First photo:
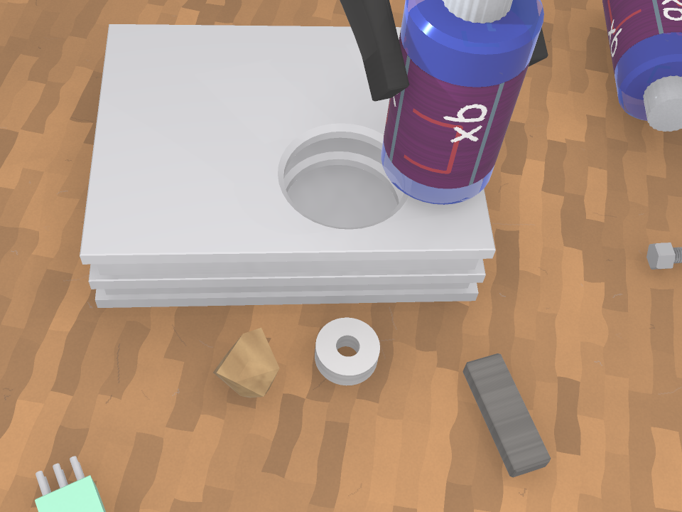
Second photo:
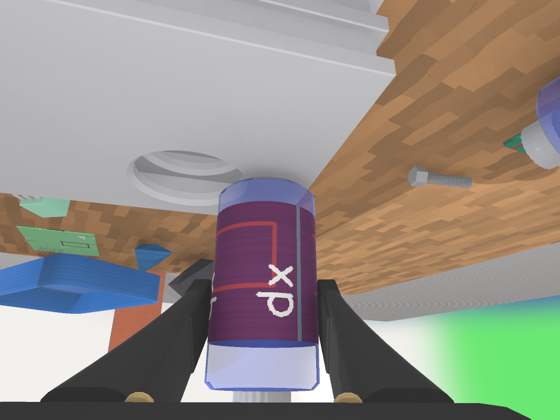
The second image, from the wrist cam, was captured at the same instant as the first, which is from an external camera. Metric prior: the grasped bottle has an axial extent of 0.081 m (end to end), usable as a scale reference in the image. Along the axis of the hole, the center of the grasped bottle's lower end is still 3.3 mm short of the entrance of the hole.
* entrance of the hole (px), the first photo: x=345, y=174
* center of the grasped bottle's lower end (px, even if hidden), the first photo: x=436, y=163
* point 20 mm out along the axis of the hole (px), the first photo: x=349, y=134
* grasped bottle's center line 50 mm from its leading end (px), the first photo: x=463, y=52
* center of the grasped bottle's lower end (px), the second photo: x=266, y=197
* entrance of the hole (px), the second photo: x=188, y=182
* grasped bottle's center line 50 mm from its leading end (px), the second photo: x=263, y=327
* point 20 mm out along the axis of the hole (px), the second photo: x=183, y=230
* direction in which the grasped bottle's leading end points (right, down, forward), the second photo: [0.01, -0.92, 0.40]
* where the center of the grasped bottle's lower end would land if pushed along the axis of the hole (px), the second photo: x=266, y=189
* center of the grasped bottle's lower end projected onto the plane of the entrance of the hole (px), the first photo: x=434, y=169
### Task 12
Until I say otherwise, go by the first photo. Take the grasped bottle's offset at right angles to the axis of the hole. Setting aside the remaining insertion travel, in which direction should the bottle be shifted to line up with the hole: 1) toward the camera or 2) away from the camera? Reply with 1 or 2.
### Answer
1
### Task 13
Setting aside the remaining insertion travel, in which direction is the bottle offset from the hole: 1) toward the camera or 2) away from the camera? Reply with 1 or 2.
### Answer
2
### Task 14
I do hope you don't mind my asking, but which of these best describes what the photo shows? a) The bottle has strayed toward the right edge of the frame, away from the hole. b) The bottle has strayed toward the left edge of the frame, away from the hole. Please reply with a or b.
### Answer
a
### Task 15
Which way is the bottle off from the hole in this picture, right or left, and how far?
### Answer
Right, 29.4 mm
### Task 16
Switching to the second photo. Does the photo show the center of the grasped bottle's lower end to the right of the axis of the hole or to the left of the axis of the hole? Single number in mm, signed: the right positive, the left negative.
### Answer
+30.7
